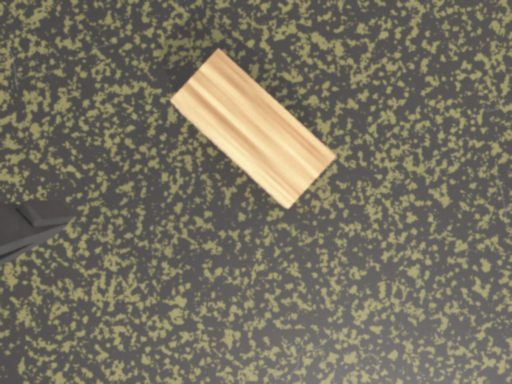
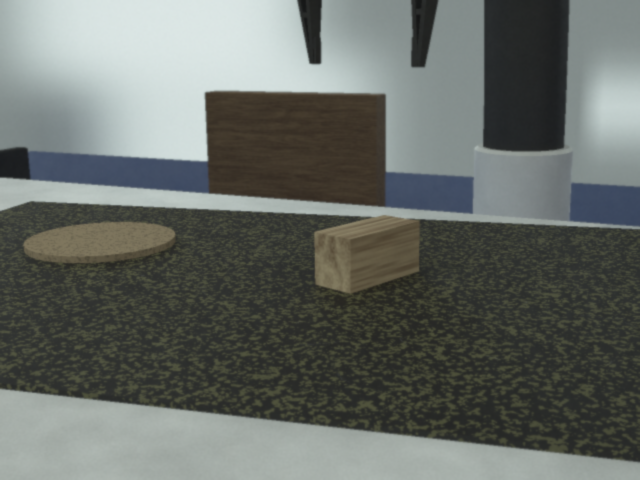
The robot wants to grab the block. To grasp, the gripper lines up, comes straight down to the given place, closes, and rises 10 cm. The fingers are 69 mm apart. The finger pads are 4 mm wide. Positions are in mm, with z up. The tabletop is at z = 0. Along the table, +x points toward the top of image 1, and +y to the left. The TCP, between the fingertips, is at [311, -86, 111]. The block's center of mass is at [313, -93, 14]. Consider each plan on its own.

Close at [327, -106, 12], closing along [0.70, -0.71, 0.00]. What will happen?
It's held firmly, and lifts cleanly.

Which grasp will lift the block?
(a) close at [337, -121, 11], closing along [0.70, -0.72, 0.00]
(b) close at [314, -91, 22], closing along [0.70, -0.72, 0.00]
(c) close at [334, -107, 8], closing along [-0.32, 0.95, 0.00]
(b)

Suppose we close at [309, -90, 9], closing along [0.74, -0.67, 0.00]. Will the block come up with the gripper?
Yes.

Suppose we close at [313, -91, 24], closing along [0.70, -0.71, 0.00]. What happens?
It's held firmly, and lifts cleanly.

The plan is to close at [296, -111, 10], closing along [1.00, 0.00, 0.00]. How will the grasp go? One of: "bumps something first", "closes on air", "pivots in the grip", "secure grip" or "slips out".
slips out

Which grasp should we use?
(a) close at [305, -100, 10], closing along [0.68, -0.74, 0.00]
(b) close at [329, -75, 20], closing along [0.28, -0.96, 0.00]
(a)

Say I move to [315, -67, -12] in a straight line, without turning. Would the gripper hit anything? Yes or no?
Yes

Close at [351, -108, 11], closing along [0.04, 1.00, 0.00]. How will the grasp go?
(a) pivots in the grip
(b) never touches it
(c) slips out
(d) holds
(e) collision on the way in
b
